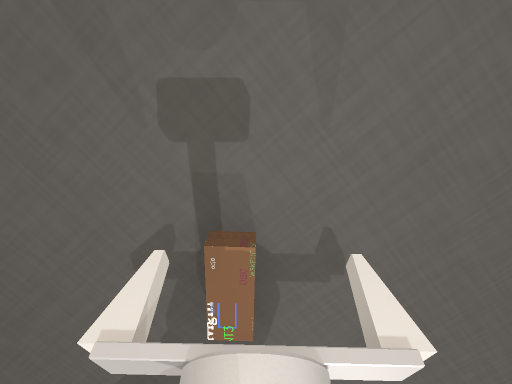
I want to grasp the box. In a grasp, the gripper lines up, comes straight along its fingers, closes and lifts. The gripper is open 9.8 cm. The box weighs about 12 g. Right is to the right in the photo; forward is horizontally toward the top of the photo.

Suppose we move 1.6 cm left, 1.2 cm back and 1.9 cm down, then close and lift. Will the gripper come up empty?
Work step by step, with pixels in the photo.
Open fingertips: (154, 255) and (310, 258)
Their height above the table: 1.8 cm
Way in: clear.
The fingers overlap it by 0.6 cm from their tips.
Width at the pads: 3.0 cm
Once gripped, the pads press on it head-on.
Weight: about 12 g
Center of mass: (231, 286)
The pads can hold that.
Answer: No

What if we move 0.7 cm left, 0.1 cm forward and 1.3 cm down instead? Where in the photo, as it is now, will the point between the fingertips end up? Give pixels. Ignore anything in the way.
(246, 243)

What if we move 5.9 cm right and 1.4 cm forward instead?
(370, 234)
